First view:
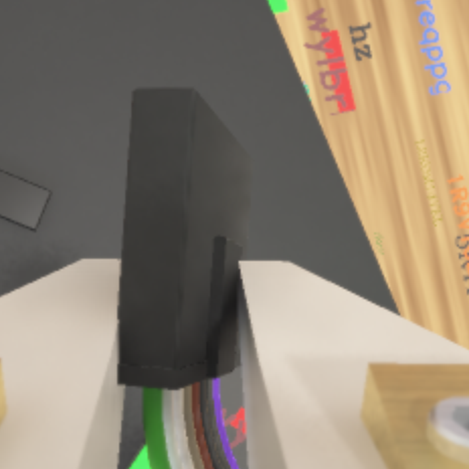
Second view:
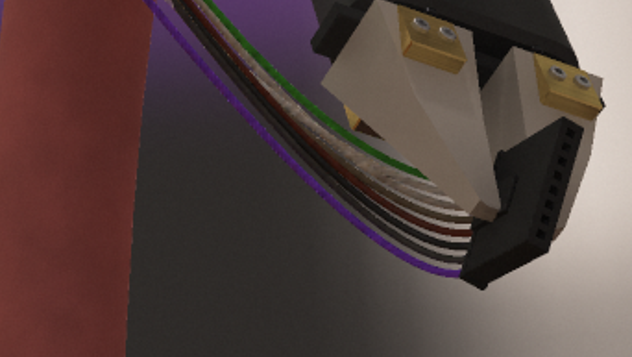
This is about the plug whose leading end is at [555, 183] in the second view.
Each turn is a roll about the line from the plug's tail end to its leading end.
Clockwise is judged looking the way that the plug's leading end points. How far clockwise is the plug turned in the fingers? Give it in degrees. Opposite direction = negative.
-13.9
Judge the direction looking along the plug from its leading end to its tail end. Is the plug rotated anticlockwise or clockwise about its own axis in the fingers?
clockwise
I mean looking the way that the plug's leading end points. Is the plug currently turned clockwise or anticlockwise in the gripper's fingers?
anticlockwise
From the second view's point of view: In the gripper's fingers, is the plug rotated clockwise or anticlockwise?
clockwise
